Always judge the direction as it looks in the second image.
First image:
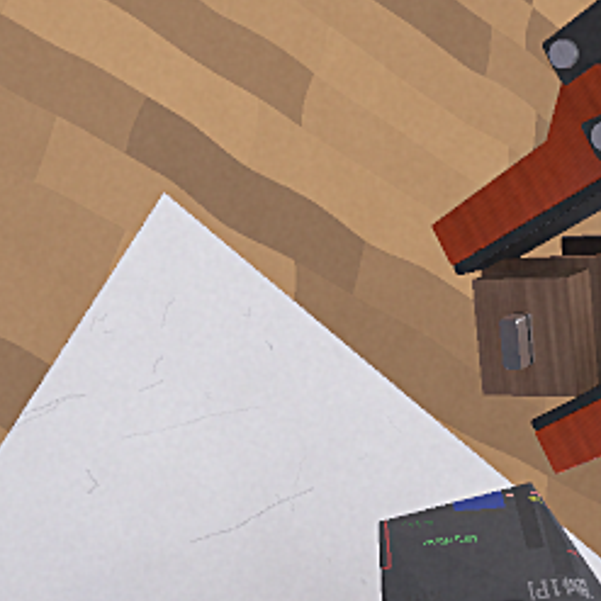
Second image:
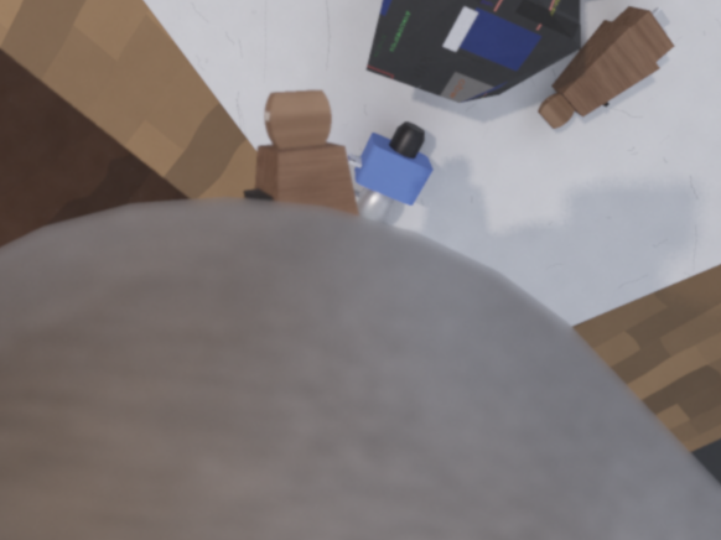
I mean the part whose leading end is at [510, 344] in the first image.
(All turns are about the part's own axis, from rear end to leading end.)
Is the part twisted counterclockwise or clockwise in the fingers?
counterclockwise
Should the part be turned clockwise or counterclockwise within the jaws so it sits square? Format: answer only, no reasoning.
clockwise
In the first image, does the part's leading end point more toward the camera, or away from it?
toward
